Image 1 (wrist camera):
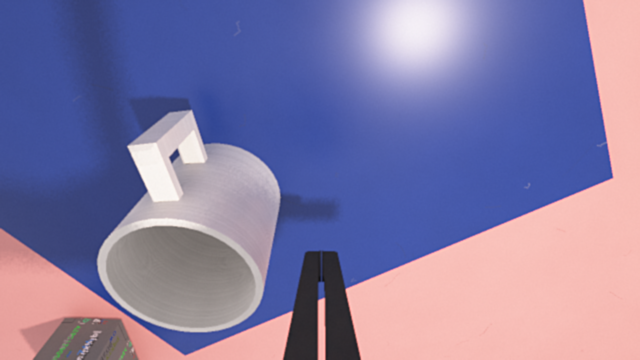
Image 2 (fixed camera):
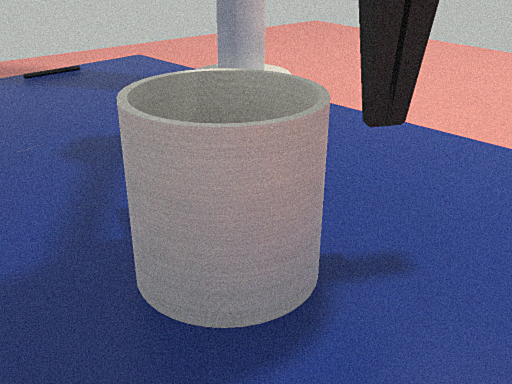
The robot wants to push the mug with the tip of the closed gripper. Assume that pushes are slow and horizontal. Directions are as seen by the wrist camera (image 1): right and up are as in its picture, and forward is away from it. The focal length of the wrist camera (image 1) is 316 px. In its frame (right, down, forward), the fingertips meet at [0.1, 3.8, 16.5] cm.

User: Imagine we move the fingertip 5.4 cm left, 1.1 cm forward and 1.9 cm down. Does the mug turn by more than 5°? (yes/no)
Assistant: yes

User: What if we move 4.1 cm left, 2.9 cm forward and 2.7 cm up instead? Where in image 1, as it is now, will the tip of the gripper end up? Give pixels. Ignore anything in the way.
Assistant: [254, 197]
